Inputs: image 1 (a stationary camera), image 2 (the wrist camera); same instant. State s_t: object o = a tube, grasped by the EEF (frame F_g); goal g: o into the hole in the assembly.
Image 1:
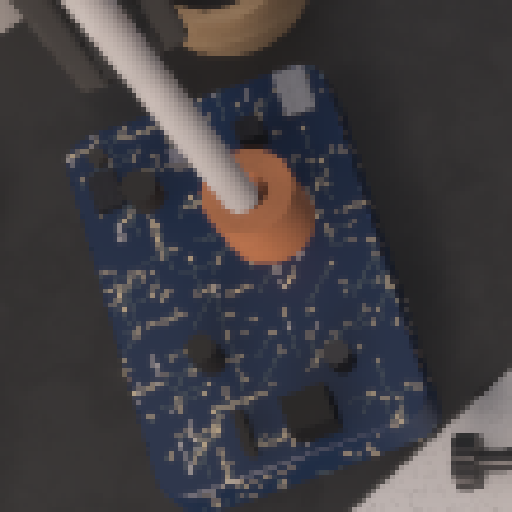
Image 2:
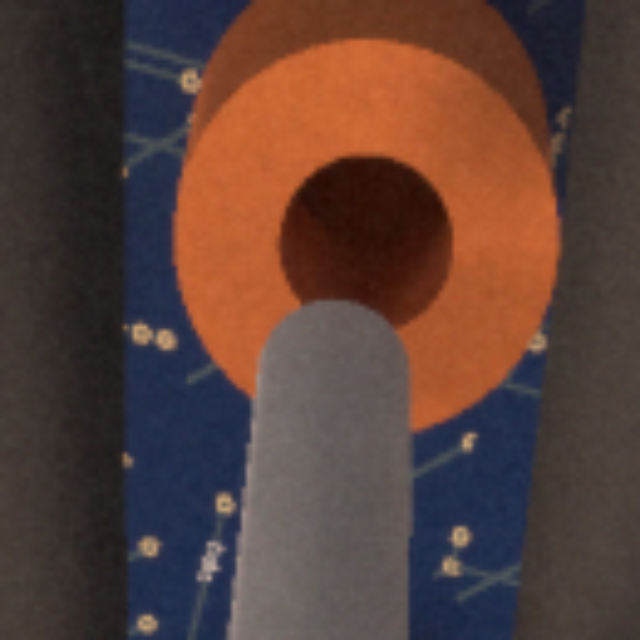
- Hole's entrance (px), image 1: (246, 191)
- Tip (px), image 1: (240, 196)
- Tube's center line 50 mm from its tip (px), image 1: (156, 88)
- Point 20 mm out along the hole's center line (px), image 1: (215, 150)
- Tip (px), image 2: (334, 377)
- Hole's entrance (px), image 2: (366, 245)
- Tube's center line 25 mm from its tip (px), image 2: (322, 578)
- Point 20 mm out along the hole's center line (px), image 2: (361, 385)
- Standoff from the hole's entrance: 7.0 mm
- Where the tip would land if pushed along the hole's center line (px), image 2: (336, 330)
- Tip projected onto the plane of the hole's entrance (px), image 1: (250, 209)
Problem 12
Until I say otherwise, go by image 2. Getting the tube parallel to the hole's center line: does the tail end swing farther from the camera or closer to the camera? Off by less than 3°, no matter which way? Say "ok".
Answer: ok
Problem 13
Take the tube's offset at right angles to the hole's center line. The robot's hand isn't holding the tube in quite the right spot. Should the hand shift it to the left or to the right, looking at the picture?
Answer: It should shift it to the right.
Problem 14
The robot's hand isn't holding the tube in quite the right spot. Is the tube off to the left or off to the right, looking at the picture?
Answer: It's off to the left.
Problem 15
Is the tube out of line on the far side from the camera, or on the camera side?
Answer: On the far side from the camera, 4.2 mm.
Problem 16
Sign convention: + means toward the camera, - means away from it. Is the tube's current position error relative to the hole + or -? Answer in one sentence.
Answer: The error is -.
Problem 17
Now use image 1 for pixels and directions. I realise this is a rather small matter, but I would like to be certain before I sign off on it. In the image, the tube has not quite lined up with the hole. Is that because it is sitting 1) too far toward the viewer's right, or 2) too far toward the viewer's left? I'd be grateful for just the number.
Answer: 1
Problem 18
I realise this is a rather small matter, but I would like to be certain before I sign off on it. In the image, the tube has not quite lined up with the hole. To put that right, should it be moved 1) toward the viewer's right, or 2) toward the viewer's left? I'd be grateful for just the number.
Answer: 2
